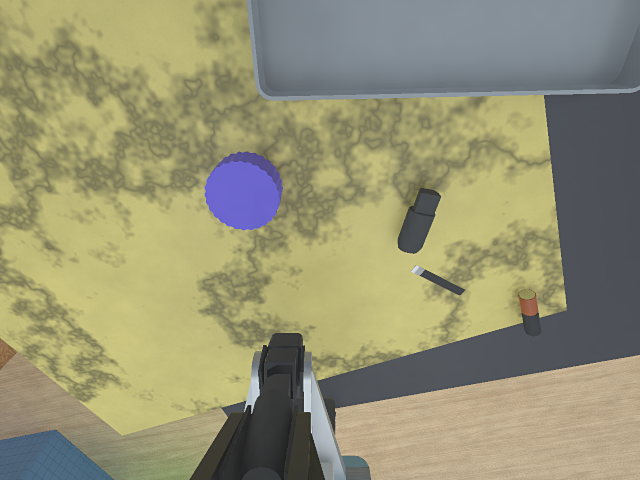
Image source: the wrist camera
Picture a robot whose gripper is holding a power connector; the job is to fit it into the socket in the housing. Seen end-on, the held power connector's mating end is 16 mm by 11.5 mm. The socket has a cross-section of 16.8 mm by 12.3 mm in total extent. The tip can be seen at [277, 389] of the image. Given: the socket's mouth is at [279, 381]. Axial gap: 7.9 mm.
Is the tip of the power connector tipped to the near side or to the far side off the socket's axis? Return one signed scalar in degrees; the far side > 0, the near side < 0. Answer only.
-4.7

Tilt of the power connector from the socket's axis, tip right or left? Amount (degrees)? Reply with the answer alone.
2.9° left
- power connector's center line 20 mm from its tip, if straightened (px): [271, 414]
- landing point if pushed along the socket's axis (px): [279, 381]
